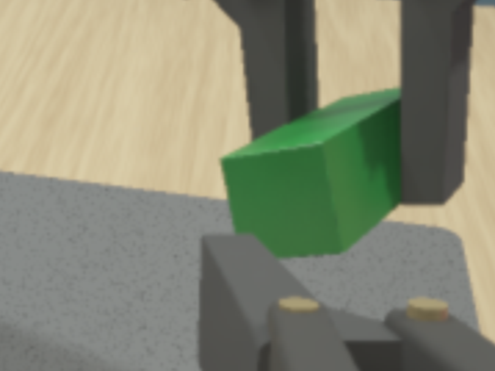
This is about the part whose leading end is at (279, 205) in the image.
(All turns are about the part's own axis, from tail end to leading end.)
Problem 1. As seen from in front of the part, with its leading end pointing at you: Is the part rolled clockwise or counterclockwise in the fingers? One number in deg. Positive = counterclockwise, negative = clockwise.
+9
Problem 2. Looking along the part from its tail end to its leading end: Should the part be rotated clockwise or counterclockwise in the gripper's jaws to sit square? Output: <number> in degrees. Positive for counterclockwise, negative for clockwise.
+9
